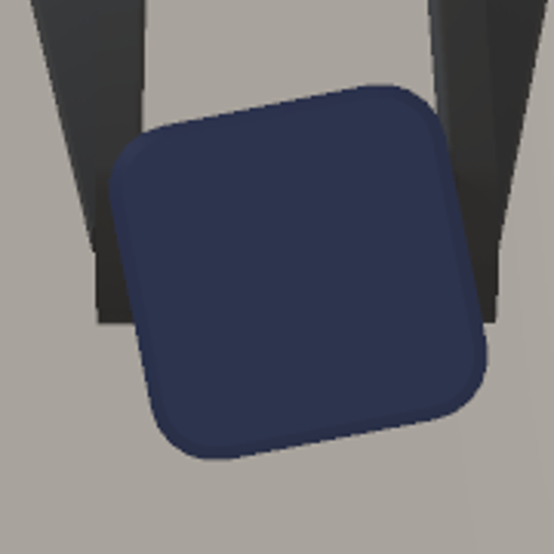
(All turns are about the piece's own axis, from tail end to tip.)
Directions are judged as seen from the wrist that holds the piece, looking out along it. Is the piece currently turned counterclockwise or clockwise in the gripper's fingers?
Clockwise
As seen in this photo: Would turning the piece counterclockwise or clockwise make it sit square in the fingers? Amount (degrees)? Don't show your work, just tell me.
10.9° clockwise
